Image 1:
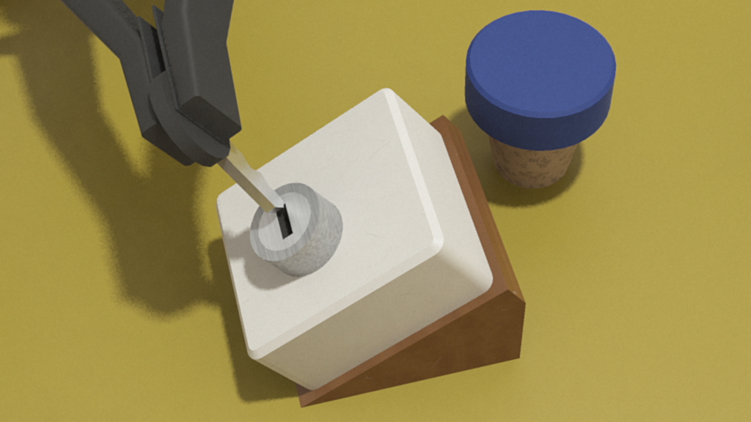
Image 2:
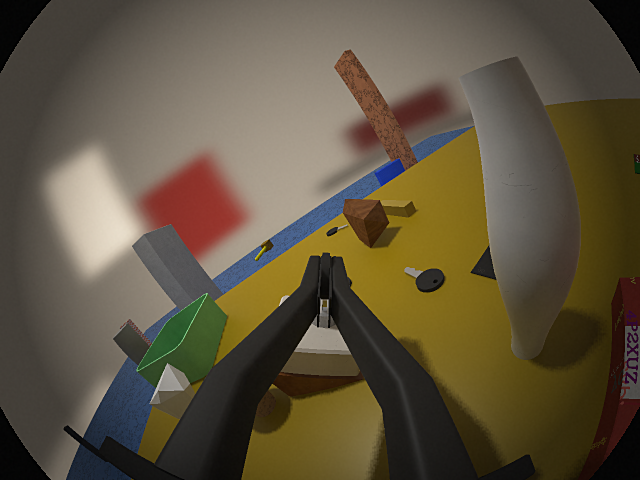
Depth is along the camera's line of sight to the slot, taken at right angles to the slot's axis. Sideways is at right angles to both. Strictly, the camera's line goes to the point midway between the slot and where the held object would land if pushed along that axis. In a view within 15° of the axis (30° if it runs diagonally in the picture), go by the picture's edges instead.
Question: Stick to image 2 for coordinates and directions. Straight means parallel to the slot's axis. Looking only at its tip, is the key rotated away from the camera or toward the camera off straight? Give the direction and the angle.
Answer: Away from the camera, 18°
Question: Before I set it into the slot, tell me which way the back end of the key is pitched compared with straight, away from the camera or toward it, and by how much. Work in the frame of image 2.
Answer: Toward the camera by 18°
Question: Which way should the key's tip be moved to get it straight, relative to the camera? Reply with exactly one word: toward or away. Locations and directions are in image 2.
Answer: toward
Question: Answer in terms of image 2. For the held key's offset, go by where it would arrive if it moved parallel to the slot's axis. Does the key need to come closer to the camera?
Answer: No.
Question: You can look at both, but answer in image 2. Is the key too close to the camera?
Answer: Yes.
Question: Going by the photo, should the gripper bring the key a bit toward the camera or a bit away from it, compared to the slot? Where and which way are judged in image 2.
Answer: A bit away from the camera, 4 mm.
